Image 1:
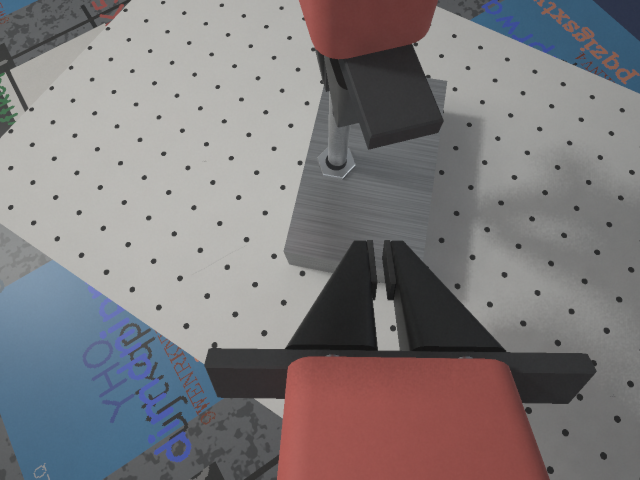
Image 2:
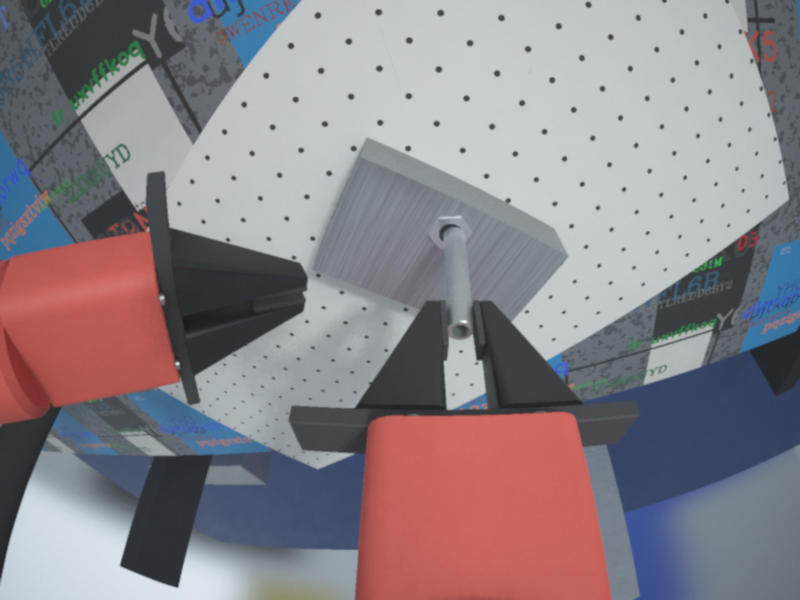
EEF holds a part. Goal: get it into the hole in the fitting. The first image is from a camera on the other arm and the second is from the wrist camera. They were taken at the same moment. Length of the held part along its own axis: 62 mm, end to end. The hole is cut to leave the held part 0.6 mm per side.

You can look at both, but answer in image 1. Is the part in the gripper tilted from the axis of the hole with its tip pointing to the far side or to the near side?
far side

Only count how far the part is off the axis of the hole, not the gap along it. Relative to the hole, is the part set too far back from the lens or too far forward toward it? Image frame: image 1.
Too far back from the lens, 1.9 mm.

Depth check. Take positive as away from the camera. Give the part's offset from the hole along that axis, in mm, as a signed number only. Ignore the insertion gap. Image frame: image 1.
+1.9
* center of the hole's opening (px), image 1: (336, 160)
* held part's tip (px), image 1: (337, 157)
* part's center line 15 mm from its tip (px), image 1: (338, 143)
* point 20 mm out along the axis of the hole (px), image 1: (336, 140)
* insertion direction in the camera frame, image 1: [0.03, 0.29, 0.96]
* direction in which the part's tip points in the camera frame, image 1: [0.01, 0.26, 0.97]
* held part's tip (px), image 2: (454, 236)
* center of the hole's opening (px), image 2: (450, 233)
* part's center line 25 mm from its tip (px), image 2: (456, 268)
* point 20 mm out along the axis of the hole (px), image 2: (453, 258)
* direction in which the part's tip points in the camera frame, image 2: [0.07, -0.67, 0.74]
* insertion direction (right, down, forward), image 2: [0.03, -0.66, 0.75]
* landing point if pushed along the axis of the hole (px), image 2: (454, 235)
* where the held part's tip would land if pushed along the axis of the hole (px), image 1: (337, 157)
